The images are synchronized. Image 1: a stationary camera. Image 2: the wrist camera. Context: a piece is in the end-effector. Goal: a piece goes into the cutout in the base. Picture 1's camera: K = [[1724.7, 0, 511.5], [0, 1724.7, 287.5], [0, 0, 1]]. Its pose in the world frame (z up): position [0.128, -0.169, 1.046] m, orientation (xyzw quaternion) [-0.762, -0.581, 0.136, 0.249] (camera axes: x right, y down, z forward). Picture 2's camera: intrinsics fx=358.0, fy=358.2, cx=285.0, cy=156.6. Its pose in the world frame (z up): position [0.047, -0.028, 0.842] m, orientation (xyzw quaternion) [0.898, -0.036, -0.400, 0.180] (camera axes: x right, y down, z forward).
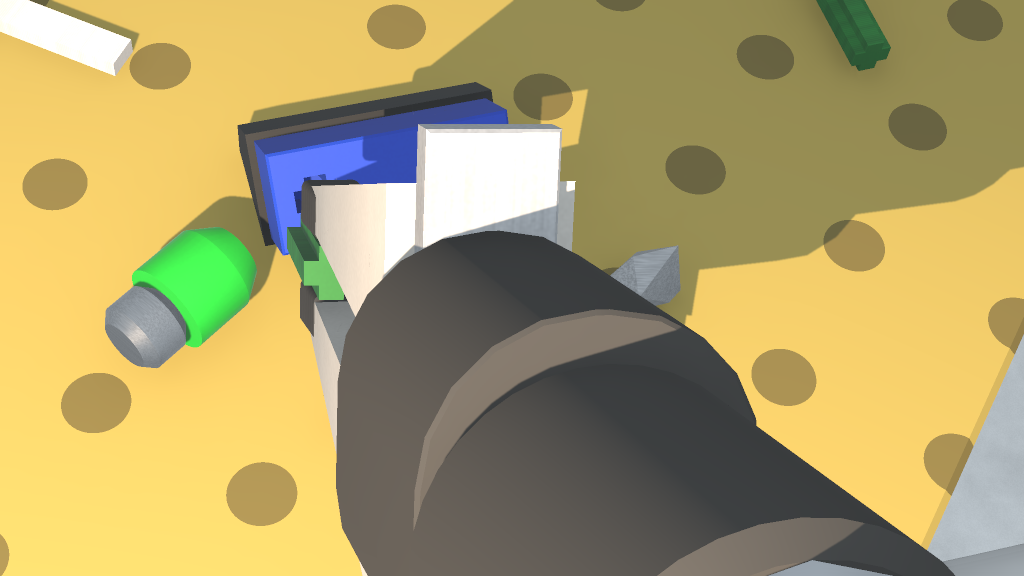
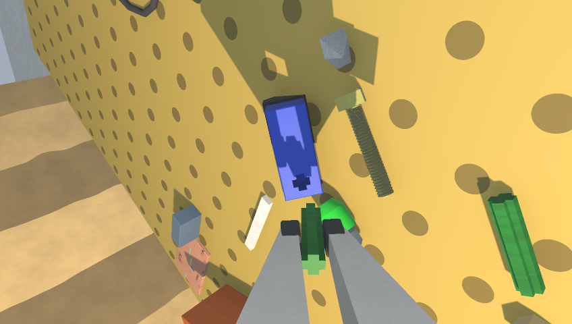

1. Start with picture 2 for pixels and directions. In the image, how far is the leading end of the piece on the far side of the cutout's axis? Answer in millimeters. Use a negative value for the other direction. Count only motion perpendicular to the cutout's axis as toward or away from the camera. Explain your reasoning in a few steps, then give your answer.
Picture 2: tip at (310, 211), cutout at (301, 182)
Picture 1: tip at (311, 237), cutout at (318, 198)
Let g be the gap along the axis, d the offset away from picture 2's camera, and s the offset to the right in picture 2
s ≈ 2.2 mm
In picture 2 it looks 17.6 mm out along the axis: 0.37 g + 0.93 d - 0.01 s = 17.6
In picture 1 it looks 5.9 mm out along the axis: 0.25 g - 0.5 d + 0.83 s = 5.9
Solving: g = 30.2 mm, d = 6.9 mm
=> +6.9
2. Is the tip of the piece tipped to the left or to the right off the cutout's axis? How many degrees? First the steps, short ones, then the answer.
Tip at (310, 211)
30 mm back along its center line: (312, 241)
If it were straight, that would be at (316, 237)
The difference has a component of 4.4 px to the left
At about 1.98 px/mm, that's 4.4 / 1.98 = 2.2 mm
Its tail end leans asin(2.2 / 30) = 4° that way, so its tip points to the right
=> right, 4°
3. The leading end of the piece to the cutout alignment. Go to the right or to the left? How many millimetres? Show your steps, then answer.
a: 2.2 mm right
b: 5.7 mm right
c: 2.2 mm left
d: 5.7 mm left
Tip at (310, 211), cutout at (301, 182)
Gap along the axis ≈ 30.2 mm
Pushed straight in, it lands at (306, 191)
Its miss has a component of 3.3 px to the right
Scale that way ≈ 1.51 px/mm
Offset = 3.3 / 1.51 = 2.2 mm
=> c
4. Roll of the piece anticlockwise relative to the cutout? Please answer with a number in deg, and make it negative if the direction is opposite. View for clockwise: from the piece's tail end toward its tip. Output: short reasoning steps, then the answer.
Across its tip, its midline runs from (301, 211) to (320, 211)
Matched to the cutout, that would run from (301, 213) to (320, 210)
So it's rolled about 10° clockwise
=> -10
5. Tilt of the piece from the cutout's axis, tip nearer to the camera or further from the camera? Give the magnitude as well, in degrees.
nearer, 4°
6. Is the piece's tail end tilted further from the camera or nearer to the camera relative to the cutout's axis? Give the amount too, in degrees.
further, 4°
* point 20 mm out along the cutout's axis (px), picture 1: (332, 214)
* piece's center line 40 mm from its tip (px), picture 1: (327, 266)
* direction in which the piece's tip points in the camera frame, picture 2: [0.04, -0.37, 0.93]
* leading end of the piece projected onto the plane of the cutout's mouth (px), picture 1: (291, 211)
